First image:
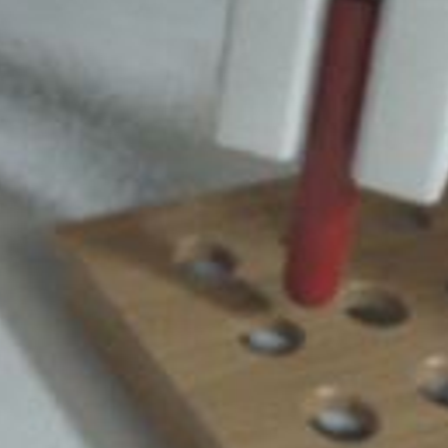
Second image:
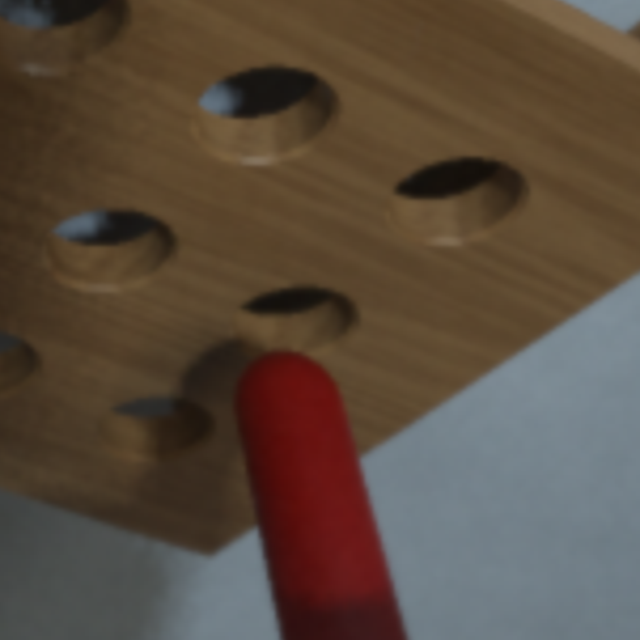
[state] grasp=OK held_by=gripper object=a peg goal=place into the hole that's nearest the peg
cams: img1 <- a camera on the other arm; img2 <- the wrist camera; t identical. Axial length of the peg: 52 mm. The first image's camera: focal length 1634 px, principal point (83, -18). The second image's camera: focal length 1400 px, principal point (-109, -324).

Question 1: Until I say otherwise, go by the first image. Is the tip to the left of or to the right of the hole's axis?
Right

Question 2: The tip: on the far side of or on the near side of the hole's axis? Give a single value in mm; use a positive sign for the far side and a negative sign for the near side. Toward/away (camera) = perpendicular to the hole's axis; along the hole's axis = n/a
1.8

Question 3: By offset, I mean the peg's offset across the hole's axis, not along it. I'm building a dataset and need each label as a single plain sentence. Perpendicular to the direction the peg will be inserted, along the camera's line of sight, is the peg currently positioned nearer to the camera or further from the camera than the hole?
It is positioned further from the camera.

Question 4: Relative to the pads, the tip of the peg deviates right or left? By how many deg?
0°

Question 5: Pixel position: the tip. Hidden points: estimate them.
(306, 303)

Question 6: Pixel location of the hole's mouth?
(268, 331)

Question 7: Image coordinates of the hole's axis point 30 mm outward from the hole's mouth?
(299, 164)

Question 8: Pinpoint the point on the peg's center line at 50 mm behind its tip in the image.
(359, 6)

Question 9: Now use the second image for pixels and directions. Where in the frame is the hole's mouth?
(294, 325)

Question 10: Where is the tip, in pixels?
(276, 358)

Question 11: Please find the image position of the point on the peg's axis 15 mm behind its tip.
(324, 557)

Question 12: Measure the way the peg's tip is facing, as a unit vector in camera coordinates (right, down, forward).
[0.00, -0.56, 0.83]

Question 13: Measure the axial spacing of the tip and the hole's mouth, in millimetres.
5.3 mm

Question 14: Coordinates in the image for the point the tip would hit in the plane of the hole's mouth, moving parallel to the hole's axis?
(262, 298)

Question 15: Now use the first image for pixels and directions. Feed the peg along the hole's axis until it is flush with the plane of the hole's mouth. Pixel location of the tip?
(301, 331)

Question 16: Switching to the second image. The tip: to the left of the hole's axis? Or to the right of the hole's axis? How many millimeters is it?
Left, 2.1 mm
